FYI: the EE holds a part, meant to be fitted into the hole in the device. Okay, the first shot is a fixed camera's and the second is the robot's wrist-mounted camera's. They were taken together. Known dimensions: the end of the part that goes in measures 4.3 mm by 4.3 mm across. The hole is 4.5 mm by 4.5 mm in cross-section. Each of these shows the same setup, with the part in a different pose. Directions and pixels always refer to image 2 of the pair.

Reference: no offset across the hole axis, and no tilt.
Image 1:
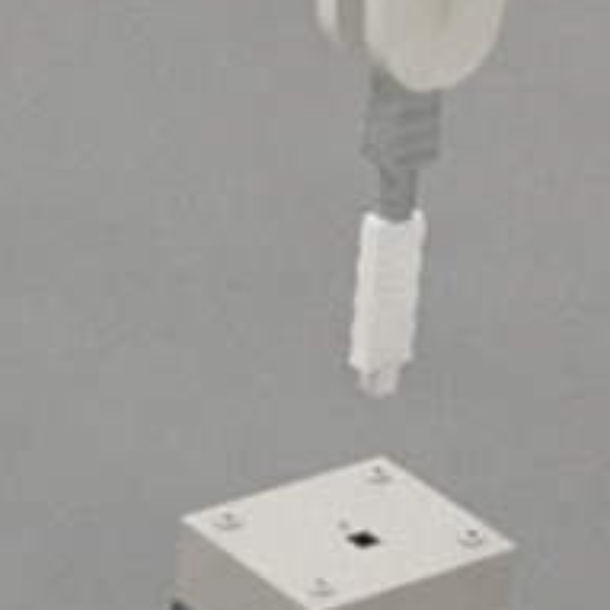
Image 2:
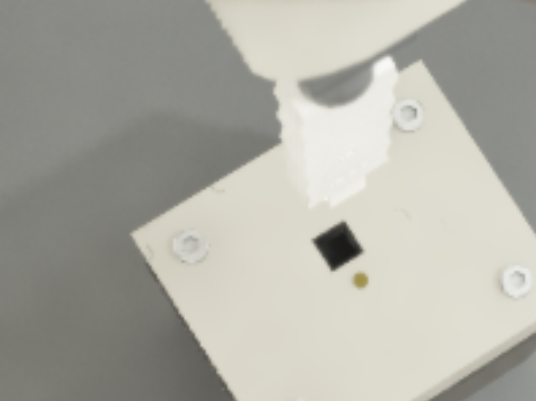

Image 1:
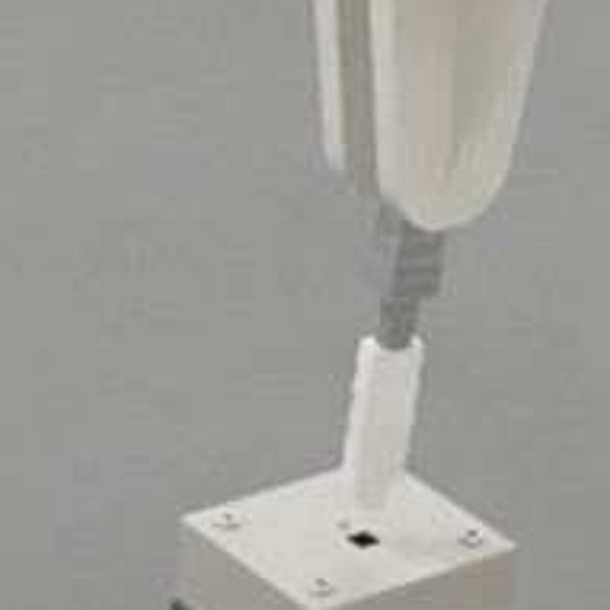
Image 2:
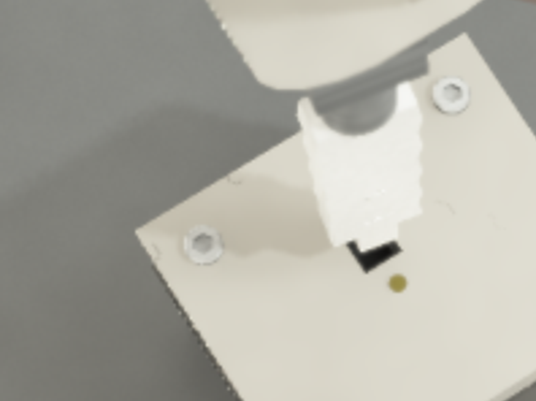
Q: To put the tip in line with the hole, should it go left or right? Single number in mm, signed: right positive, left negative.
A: 0.1

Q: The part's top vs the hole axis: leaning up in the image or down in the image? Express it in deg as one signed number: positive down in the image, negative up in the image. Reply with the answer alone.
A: -3.5

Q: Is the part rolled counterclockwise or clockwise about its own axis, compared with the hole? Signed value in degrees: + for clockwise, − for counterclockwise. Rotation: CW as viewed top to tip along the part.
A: 10.6

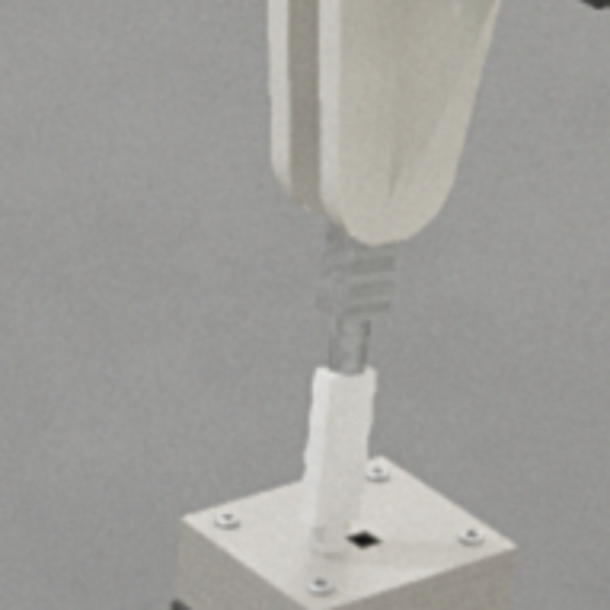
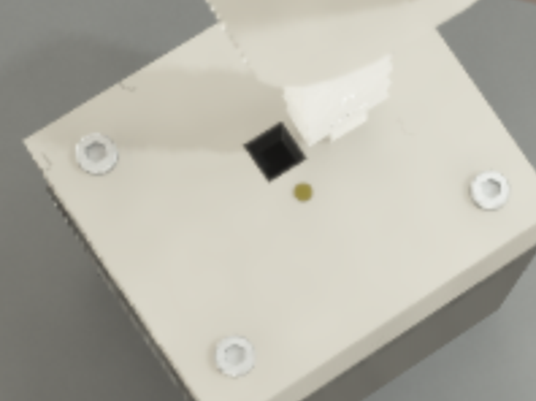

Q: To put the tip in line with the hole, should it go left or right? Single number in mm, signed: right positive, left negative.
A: -6.6

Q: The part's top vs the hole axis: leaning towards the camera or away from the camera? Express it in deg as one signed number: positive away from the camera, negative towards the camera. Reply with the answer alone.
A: -7.9

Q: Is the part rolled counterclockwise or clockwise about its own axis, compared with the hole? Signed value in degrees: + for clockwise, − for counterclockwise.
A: 1.6

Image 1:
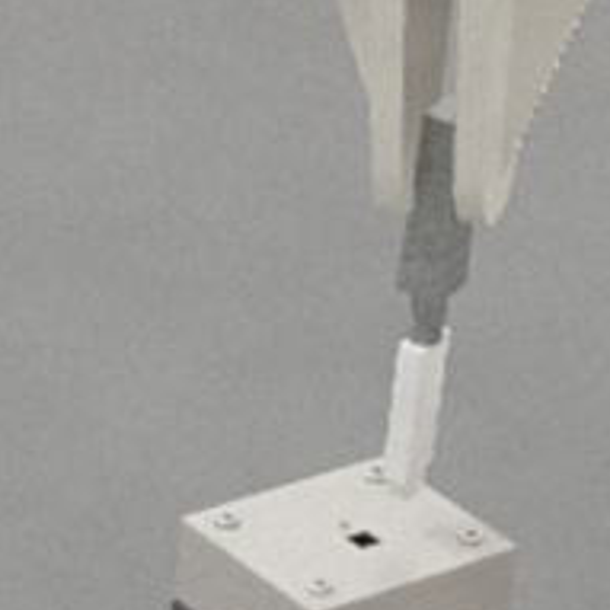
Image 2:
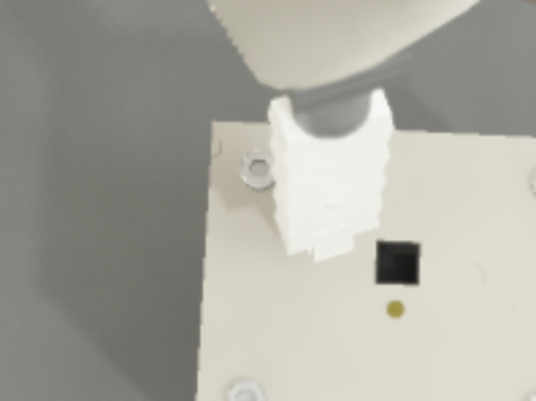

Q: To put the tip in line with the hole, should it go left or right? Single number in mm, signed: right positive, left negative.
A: 7.5

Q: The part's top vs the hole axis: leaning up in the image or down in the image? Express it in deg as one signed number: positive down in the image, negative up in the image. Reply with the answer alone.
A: -5.9

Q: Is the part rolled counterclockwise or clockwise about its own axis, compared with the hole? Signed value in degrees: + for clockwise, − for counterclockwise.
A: -22.1

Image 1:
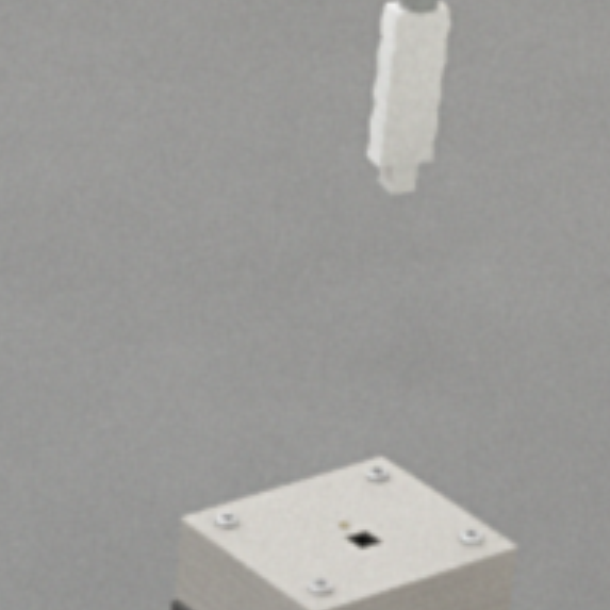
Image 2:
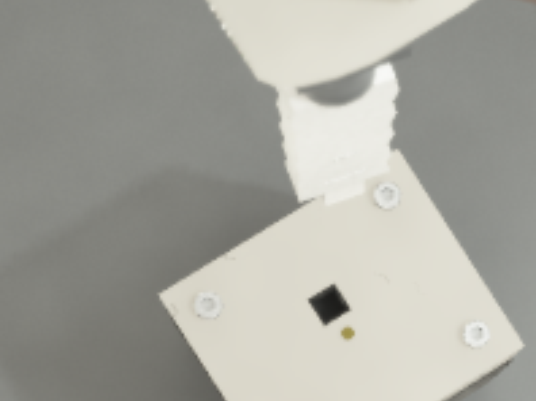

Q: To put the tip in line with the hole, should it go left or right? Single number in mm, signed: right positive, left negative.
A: -0.4

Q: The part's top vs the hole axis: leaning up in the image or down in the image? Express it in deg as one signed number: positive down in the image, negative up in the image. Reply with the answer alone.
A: -1.8

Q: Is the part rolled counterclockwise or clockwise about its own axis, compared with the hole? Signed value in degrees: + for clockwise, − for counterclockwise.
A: 11.9

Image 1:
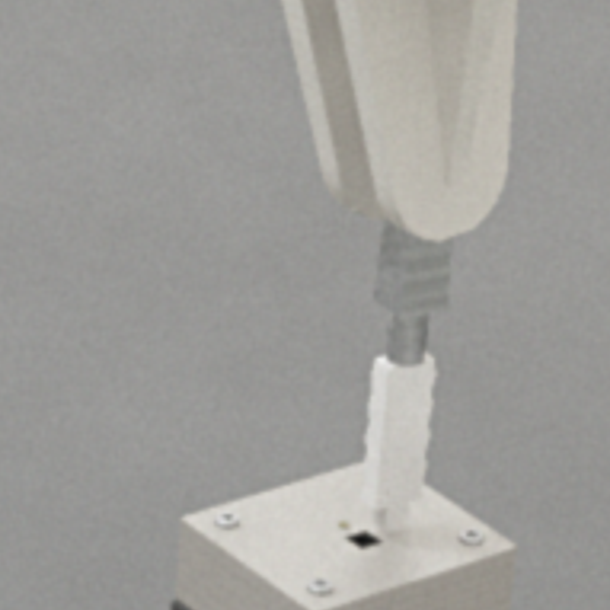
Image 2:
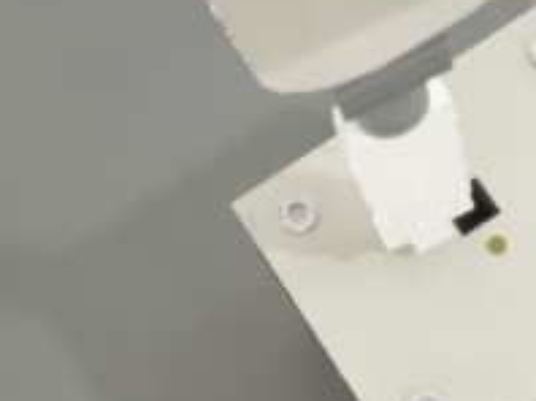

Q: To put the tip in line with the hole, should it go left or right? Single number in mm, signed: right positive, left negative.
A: 4.9

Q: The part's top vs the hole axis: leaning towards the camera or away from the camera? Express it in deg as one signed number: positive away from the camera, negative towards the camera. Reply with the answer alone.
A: -0.1

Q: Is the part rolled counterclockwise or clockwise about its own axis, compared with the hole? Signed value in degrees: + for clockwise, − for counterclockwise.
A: 6.3
